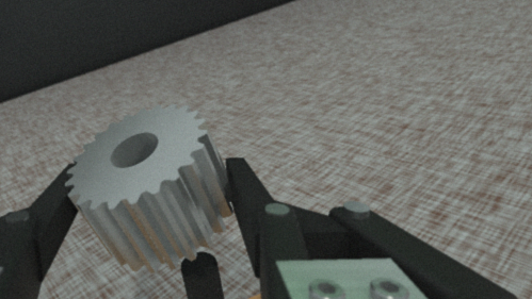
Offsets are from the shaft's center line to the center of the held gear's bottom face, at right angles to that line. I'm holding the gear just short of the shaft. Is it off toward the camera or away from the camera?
It's off away from the camera.
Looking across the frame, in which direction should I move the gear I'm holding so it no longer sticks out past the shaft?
To the right.
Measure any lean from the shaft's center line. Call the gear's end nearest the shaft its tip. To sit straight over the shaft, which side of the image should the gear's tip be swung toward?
Left
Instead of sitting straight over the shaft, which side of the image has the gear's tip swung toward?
Right
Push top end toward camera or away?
away
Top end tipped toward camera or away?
toward
